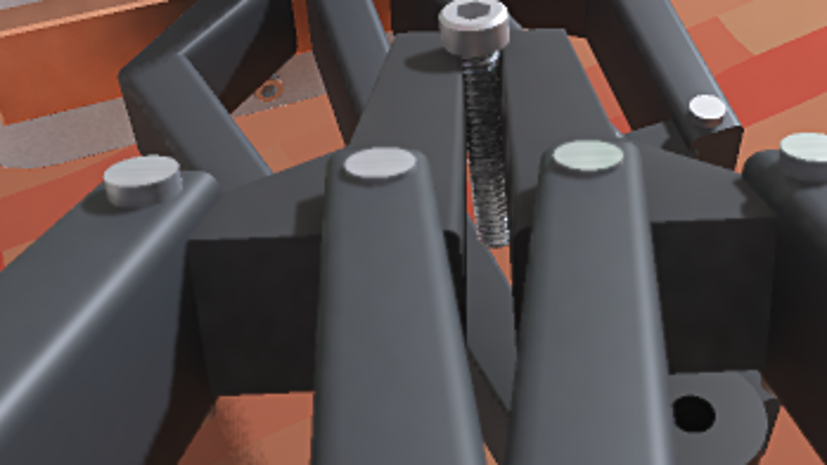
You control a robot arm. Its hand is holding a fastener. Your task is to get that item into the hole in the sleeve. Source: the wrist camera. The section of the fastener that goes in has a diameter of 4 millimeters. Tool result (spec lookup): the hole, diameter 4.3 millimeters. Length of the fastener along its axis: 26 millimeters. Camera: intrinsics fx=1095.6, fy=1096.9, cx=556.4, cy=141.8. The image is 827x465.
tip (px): (495, 237)
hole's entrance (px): (692, 414)
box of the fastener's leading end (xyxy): [477, 225, 514, 249]
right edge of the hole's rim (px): (715, 415)
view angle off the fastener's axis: 51°
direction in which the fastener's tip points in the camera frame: [0.05, 0.82, 0.57]
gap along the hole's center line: 3.2 mm
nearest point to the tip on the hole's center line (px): (695, 391)
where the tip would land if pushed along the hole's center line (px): (496, 259)
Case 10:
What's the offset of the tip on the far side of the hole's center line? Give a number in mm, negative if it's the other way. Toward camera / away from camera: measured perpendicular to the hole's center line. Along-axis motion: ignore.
18.5
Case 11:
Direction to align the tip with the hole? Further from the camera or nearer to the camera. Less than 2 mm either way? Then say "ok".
nearer
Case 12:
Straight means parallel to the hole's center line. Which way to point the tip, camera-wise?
Away from the camera.
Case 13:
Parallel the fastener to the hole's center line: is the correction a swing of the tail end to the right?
yes
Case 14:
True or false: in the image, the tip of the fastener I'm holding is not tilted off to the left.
True
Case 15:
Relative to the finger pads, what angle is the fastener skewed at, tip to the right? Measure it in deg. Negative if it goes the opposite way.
3
